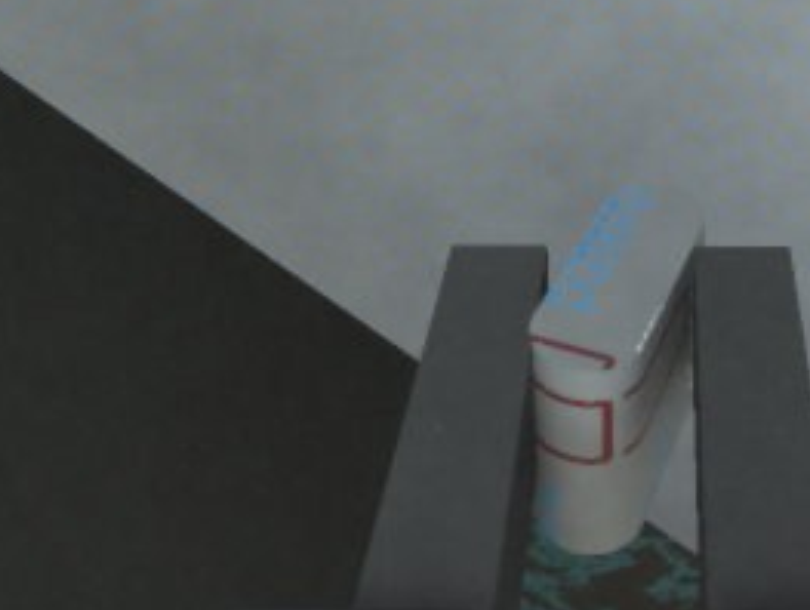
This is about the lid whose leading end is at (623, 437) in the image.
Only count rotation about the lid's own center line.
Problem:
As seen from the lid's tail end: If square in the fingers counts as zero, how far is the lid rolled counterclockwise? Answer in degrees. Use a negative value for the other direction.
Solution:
-19

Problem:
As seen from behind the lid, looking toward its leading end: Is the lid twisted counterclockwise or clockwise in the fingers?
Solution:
Clockwise

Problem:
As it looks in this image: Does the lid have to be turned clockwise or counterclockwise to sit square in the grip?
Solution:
Counterclockwise

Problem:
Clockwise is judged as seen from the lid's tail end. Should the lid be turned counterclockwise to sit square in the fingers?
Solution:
Yes
